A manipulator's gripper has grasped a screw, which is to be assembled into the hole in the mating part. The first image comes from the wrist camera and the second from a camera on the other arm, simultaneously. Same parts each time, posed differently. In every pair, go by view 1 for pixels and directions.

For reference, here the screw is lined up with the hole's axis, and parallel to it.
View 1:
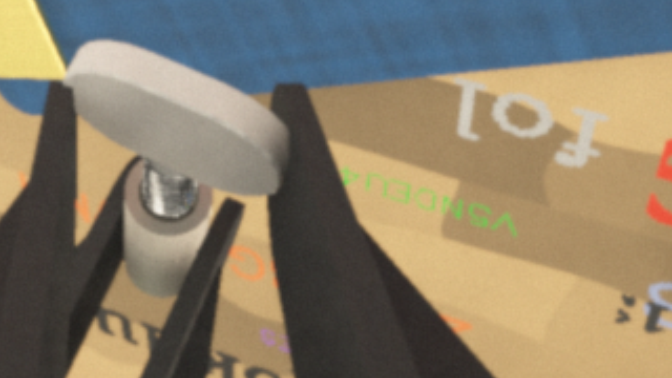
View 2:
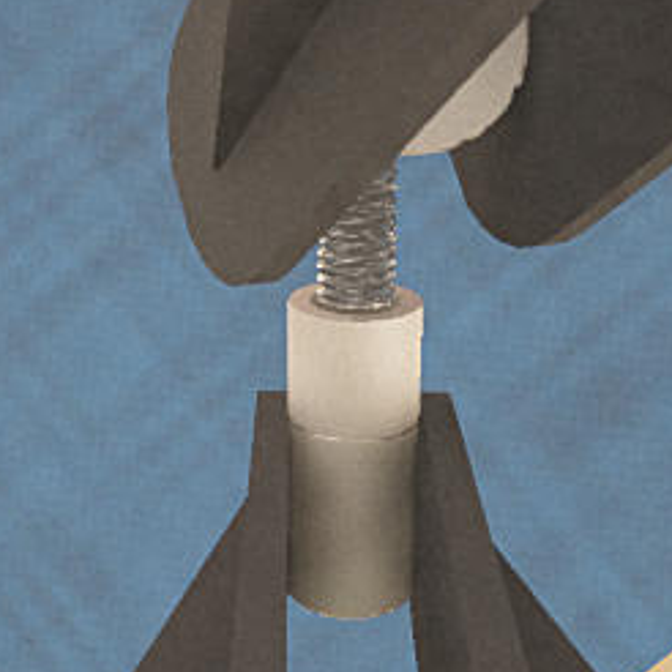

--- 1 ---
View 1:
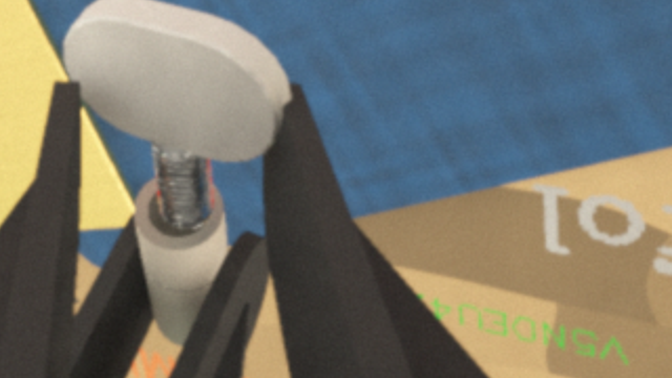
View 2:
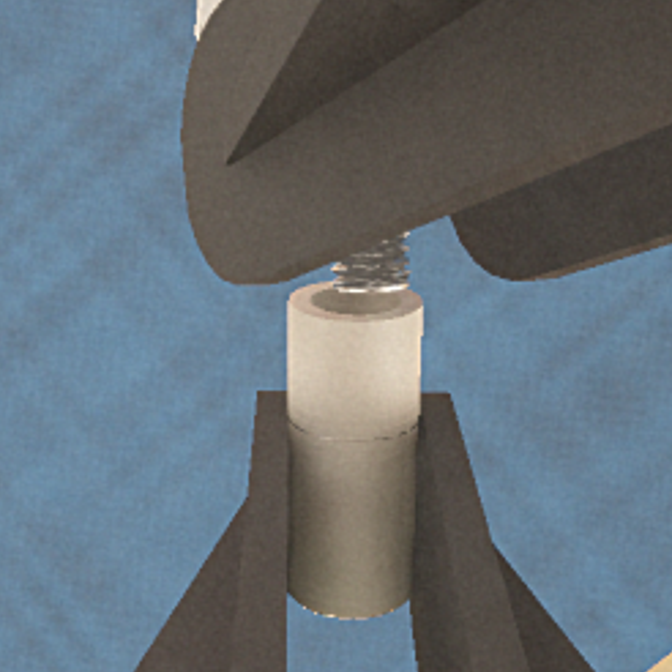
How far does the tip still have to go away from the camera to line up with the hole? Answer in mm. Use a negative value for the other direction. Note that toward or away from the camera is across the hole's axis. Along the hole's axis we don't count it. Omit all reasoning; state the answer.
0.7
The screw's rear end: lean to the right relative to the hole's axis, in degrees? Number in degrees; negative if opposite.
1
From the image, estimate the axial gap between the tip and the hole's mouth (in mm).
1.1 mm

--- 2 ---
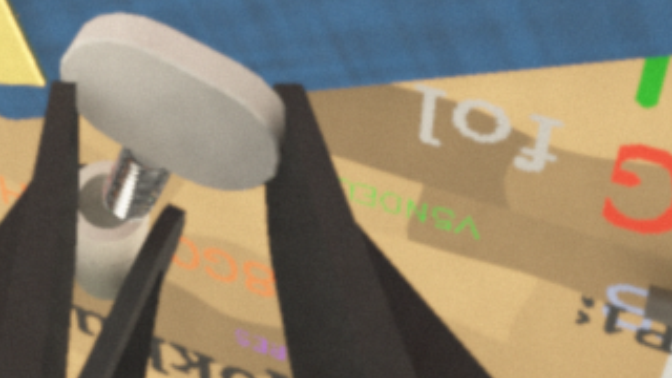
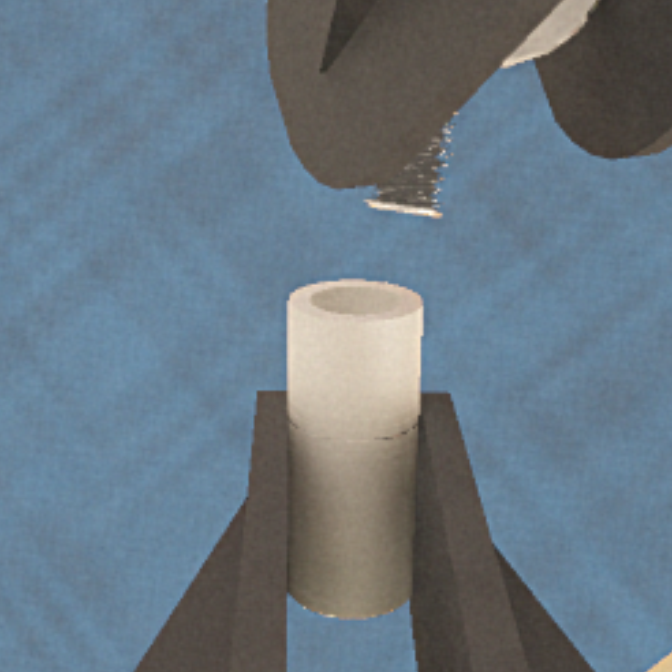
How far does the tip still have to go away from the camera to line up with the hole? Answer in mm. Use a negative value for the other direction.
2.4
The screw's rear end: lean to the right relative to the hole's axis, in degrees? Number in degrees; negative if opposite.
13
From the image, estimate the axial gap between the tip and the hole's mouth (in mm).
7.1 mm

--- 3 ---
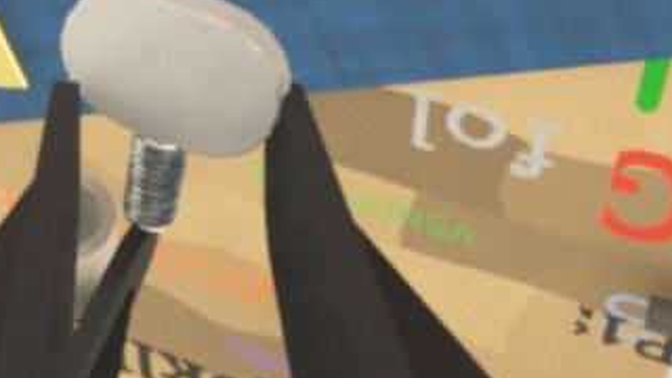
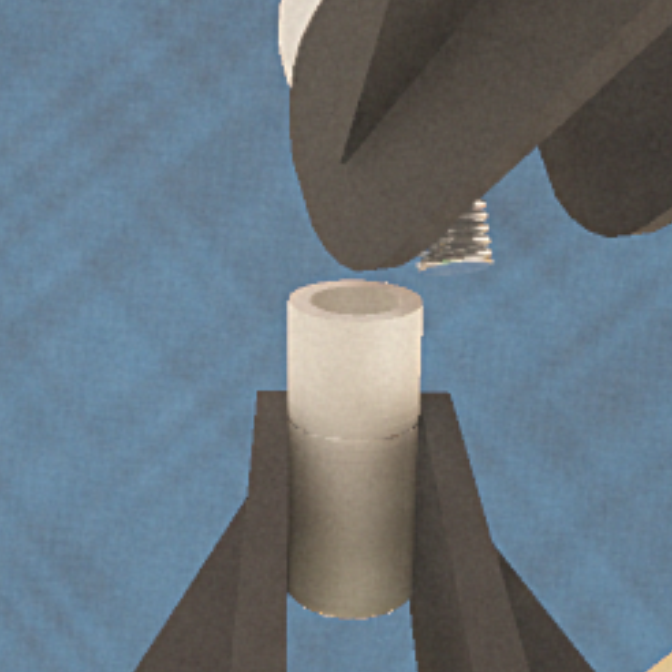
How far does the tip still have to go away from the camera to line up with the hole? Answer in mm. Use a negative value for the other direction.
0.5
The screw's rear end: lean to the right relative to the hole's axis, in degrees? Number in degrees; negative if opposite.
7
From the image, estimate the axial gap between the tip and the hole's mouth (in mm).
1.4 mm

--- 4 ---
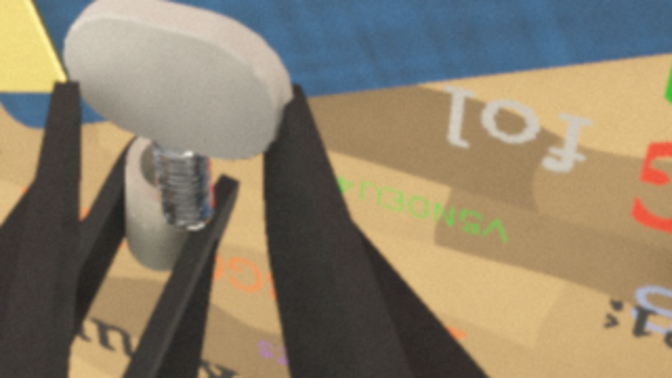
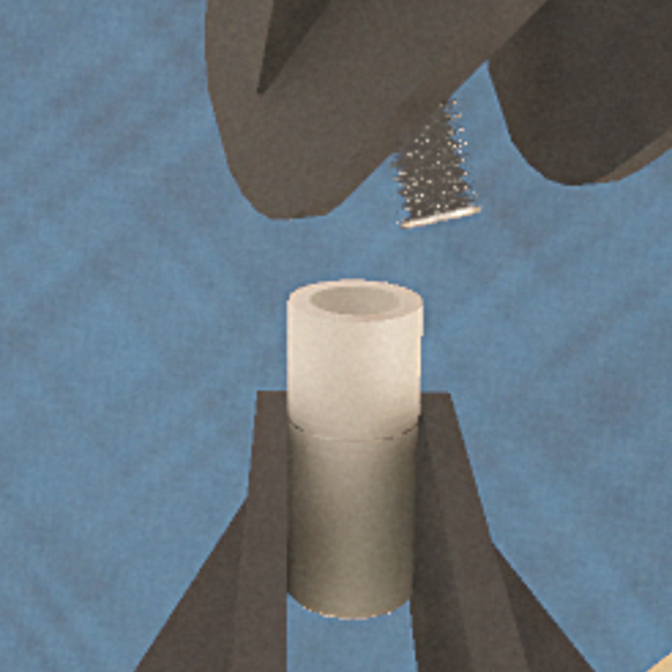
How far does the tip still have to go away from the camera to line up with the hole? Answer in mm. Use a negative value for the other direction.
8.8
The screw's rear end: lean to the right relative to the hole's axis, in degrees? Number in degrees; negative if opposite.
-8
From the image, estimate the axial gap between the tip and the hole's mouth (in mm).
8.2 mm
